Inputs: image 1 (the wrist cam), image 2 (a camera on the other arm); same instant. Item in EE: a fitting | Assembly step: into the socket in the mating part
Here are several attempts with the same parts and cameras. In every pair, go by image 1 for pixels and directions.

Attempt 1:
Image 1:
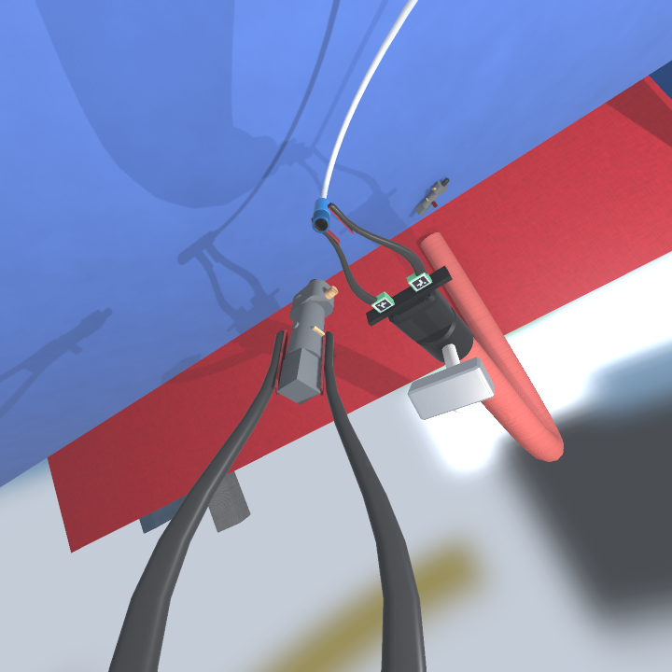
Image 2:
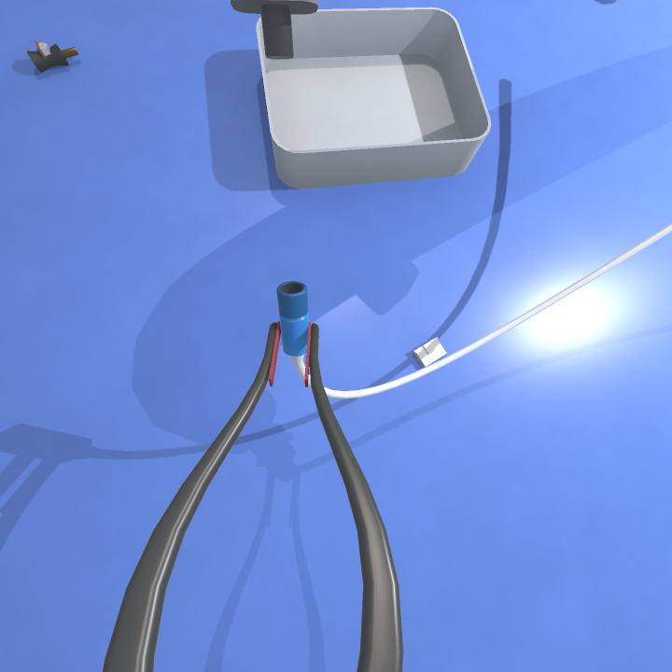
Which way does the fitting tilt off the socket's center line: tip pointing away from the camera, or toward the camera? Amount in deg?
0°
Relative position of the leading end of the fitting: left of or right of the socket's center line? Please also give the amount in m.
0.0004 m left
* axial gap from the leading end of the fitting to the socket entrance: 0.0680 m

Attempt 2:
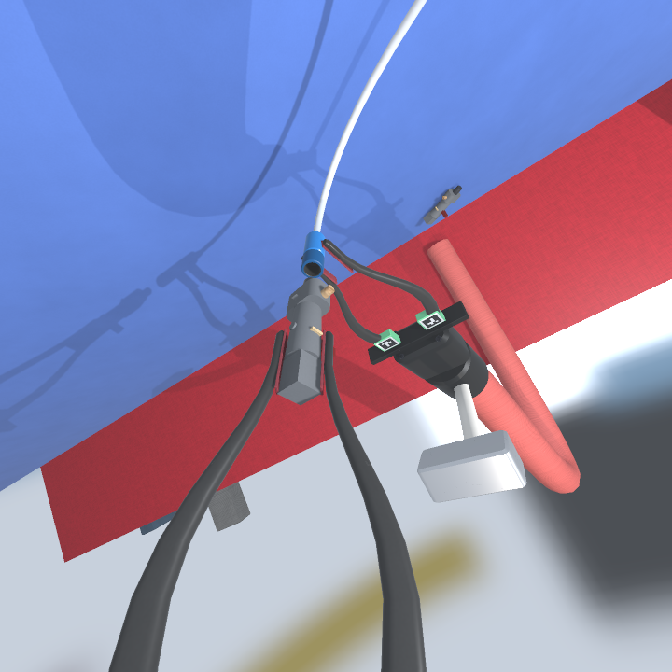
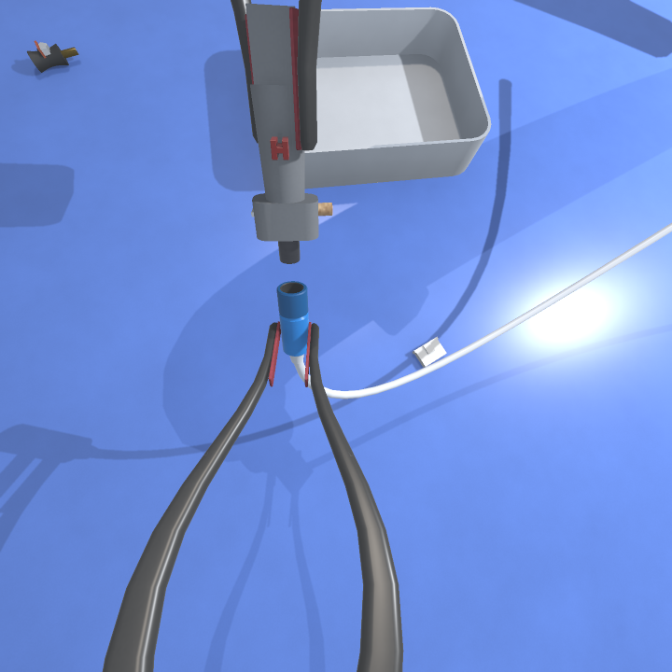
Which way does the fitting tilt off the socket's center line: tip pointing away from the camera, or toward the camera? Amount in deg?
0°
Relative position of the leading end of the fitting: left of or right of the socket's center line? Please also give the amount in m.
0.0000 m
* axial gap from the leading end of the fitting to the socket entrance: 0.0114 m

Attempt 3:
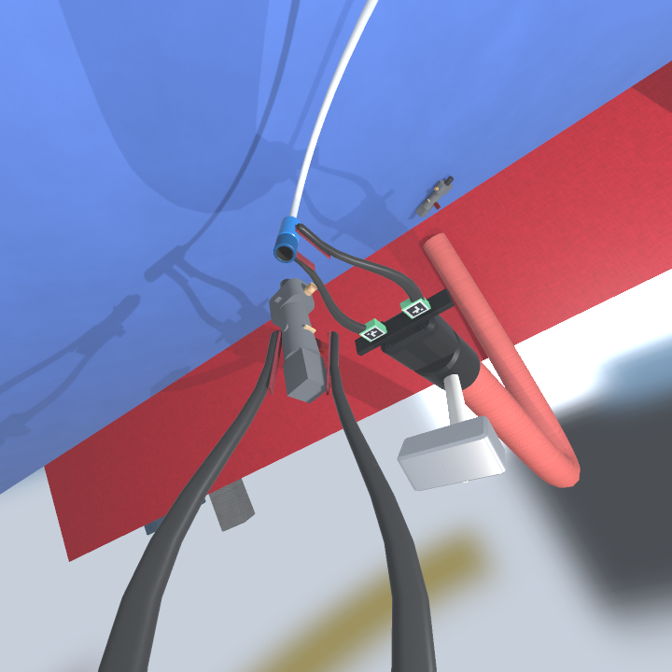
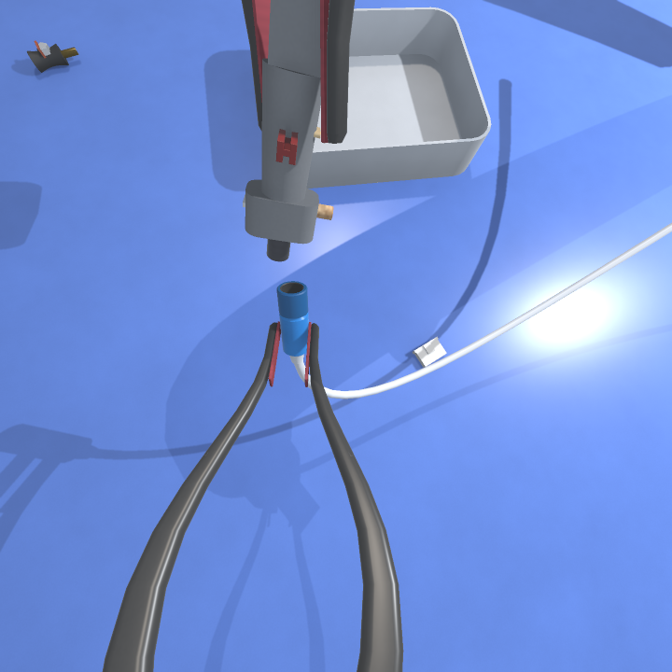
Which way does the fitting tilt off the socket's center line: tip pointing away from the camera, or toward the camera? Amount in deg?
4° away
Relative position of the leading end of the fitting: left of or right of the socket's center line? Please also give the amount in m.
0.0043 m right
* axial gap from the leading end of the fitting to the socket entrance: 0.0161 m

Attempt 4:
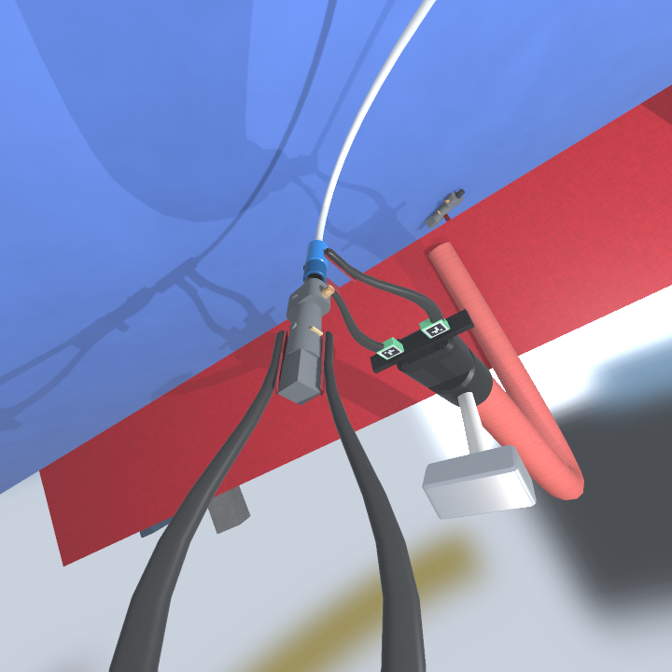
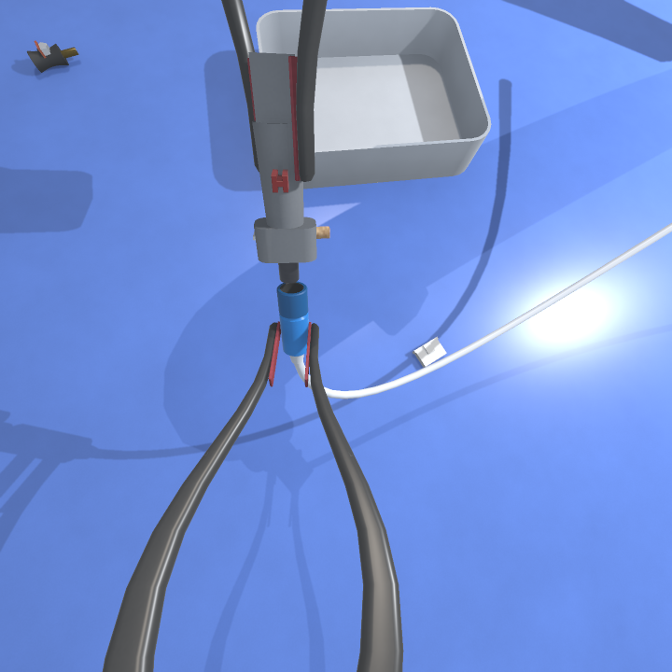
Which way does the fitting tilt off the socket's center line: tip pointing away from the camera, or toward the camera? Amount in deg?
0°
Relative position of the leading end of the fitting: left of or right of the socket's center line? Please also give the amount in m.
0.0016 m left
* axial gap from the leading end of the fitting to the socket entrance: 0.0030 m

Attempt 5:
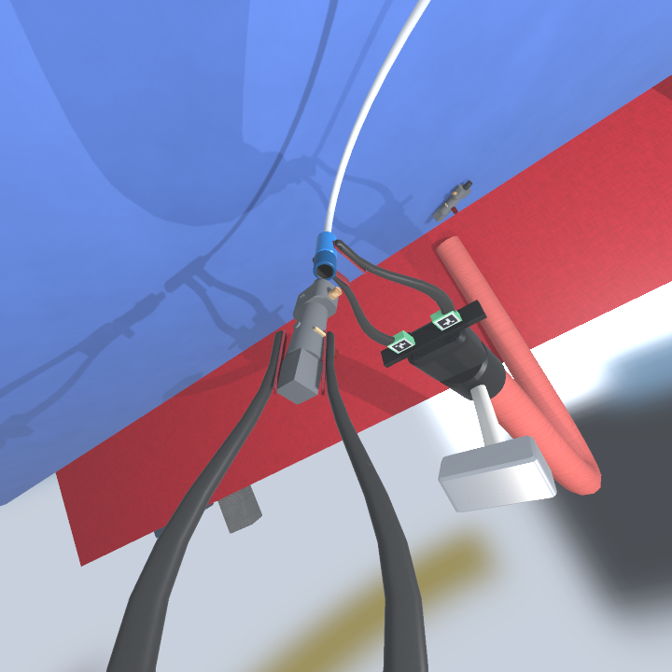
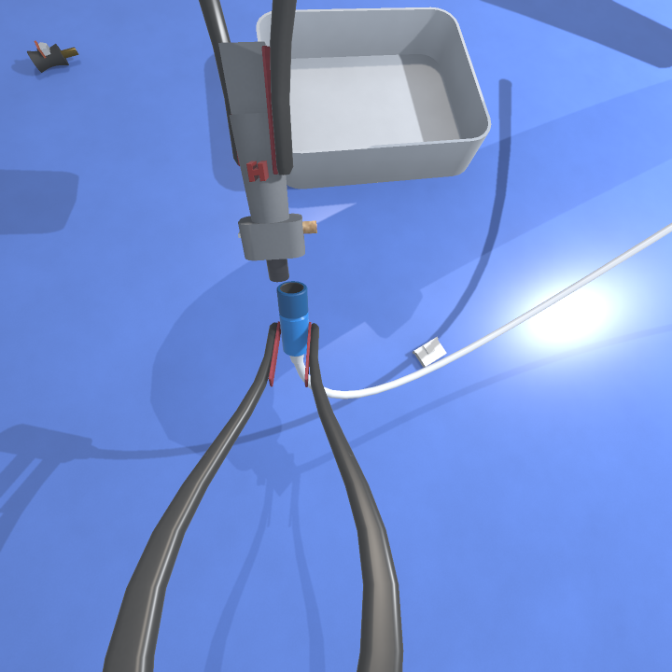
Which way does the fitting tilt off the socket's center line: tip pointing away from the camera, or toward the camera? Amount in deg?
0°
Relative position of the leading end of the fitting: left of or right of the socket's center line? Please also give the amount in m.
0.0016 m left
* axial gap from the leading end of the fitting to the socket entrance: 0.0049 m

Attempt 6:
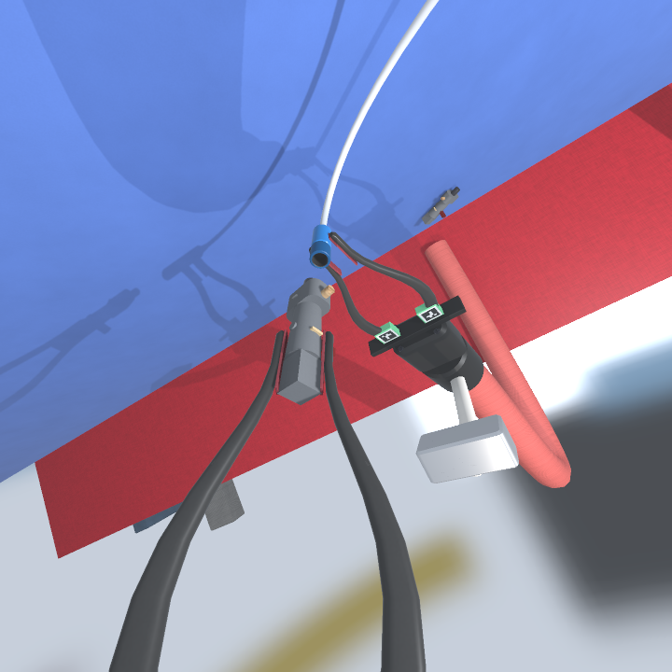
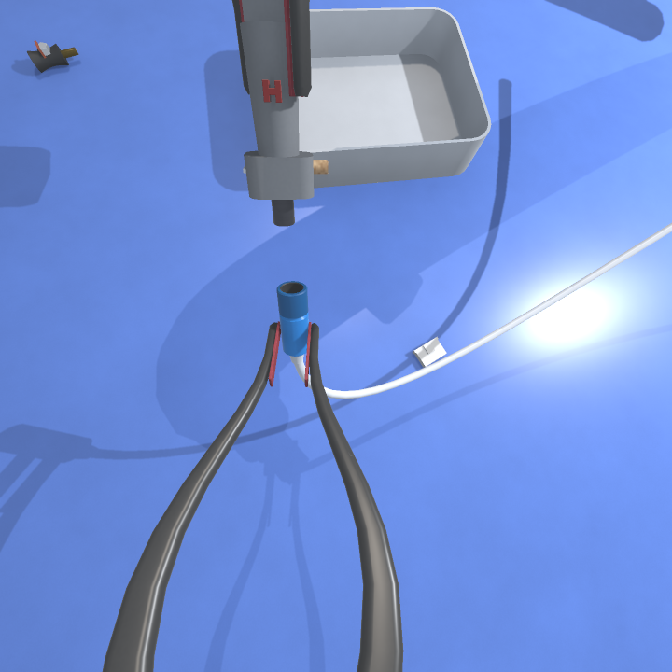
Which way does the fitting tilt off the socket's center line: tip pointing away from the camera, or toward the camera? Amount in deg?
0°
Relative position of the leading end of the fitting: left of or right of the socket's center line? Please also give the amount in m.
0.0036 m left
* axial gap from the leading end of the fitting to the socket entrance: 0.0237 m
